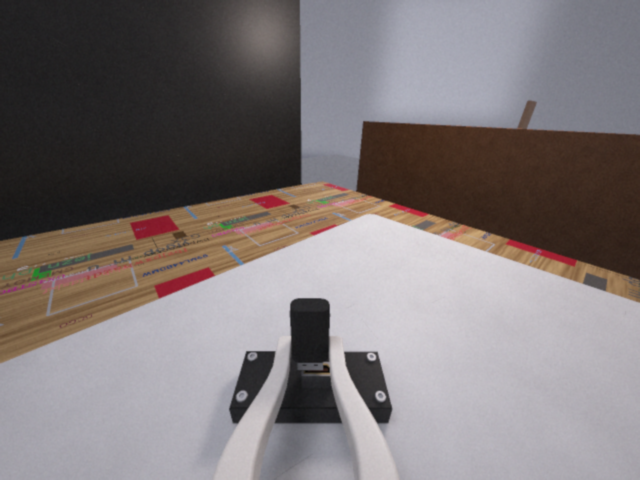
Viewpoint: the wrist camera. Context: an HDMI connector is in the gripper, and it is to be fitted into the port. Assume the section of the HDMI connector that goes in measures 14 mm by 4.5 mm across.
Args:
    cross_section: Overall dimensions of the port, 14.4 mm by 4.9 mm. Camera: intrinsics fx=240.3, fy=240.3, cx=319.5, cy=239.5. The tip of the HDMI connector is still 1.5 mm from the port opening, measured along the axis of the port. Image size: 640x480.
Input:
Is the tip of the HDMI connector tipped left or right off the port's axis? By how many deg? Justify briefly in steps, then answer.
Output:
Tip at (310, 366)
30 mm back along its center line: (310, 327)
If it were straight, that would be at (310, 328)
The difference has a component of 0.7 px left
At about 1.98 px/mm, that's 0.7 / 1.98 = 0.4 mm
Its top leans asin(0.4 / 30) = 1° that way, so its tip points right
Answer: right, 1 deg
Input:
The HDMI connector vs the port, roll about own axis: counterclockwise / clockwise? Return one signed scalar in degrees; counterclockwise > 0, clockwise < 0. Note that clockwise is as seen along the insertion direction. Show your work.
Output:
Across its tip, its midline runs from (297, 366) to (322, 366)
Matched to the port, that would run from (297, 366) to (322, 366)
So it's rolled about 0°
Answer: 0
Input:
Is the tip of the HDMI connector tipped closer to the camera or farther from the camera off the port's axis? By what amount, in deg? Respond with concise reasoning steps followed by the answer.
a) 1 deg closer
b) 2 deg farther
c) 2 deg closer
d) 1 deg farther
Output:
If it were straight, the HDMI connector would be seen about 35° from end-on
It's seen about 36° from end-on
Its top leans 36 - 35 = 1° farther from the camera, so its tip points closer to the camera
Answer: a
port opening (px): (317, 368)
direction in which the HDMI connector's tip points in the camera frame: [-0.01, 0.90, 0.44]
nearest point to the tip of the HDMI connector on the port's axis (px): (317, 367)
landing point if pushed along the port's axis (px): (310, 368)
